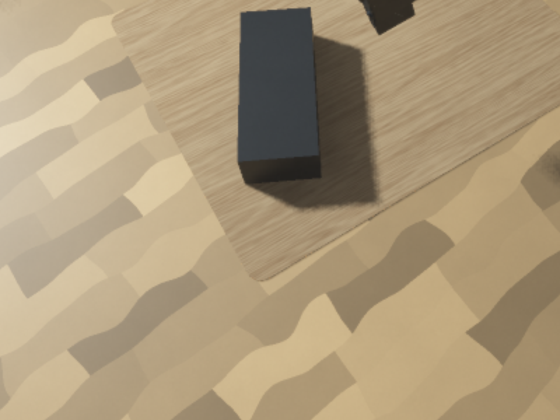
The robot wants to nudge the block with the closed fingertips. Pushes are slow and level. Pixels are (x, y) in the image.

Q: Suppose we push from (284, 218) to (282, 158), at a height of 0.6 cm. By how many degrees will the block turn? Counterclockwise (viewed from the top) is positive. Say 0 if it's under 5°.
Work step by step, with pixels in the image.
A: In the image, it goes mostly up.
The center of mass is at (279, 91). Projected to the push's height, it's at (280, 98).
The push's line passes through the center of mass.
Pushing up, through the center of mass, slides it with almost no turn.
Answer: 0
